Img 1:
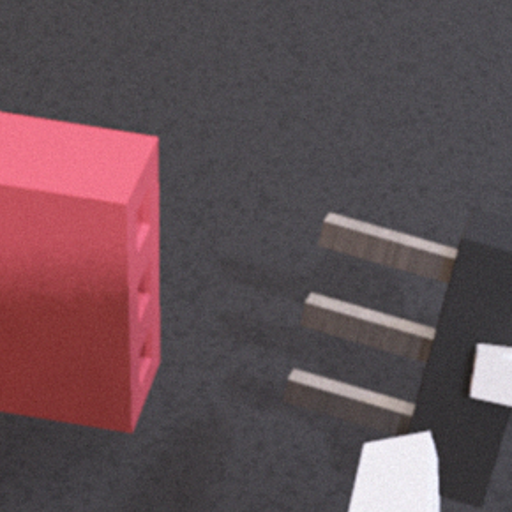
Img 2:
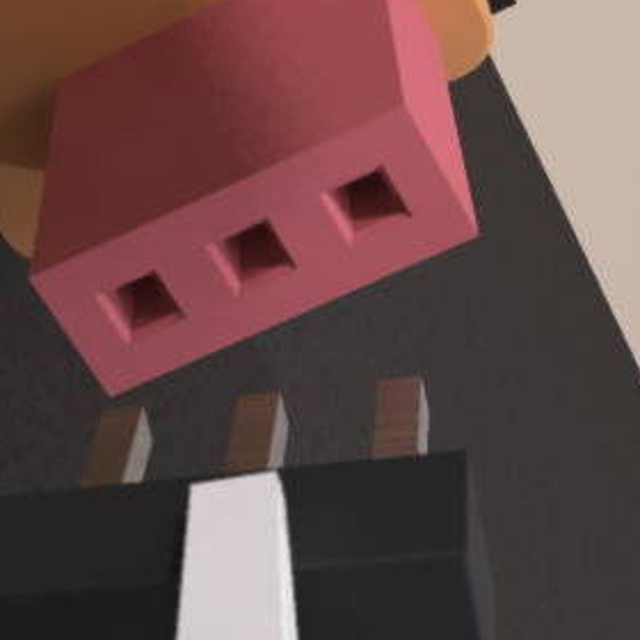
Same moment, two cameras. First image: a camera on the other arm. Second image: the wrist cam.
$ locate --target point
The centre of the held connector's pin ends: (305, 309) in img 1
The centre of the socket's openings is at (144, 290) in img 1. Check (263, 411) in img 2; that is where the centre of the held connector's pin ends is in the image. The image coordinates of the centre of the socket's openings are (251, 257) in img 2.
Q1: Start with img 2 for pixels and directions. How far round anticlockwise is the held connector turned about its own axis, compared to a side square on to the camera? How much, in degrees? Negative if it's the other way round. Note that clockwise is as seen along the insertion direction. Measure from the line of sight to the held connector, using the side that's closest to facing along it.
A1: 19.7
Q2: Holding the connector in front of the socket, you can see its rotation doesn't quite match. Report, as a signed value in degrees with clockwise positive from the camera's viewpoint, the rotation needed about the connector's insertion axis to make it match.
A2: -16.4 degrees
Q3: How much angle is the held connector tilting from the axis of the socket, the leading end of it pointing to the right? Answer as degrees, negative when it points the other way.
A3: 6.4
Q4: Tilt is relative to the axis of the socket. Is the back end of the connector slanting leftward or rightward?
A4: It slants leftward.
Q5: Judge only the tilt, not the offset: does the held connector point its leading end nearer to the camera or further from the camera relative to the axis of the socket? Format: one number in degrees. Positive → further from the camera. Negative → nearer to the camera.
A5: 3.7
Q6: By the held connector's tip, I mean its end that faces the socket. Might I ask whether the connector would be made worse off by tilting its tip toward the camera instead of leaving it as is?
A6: No
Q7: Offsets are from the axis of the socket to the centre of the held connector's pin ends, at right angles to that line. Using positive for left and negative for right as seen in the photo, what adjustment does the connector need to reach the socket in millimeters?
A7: +0.7 mm
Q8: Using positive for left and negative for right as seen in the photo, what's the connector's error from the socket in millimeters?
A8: -0.7 mm
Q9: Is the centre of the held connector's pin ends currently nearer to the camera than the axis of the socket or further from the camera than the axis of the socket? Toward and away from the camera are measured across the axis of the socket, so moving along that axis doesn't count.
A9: Further
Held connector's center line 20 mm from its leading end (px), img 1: (445, 350)
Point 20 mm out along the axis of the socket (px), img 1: (288, 314)
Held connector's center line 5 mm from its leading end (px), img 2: (257, 444)
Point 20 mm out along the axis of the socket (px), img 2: (254, 382)
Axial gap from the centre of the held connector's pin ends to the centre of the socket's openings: 22.1 mm
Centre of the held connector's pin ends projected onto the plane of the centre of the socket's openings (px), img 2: (259, 270)
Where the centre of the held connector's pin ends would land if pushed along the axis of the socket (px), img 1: (147, 283)
